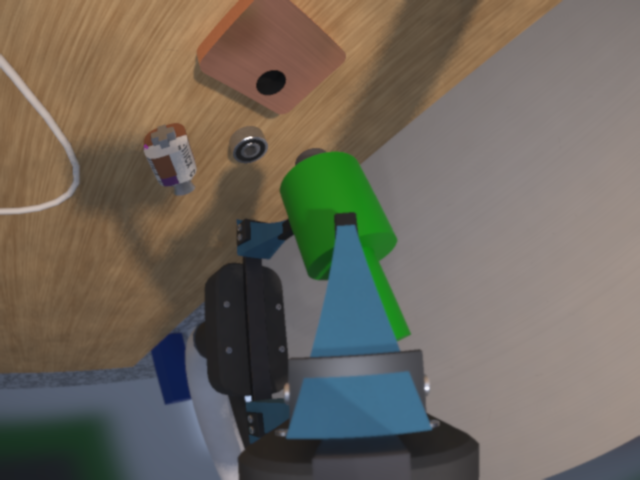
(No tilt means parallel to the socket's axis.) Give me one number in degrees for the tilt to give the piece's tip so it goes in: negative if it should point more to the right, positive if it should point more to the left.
+3°
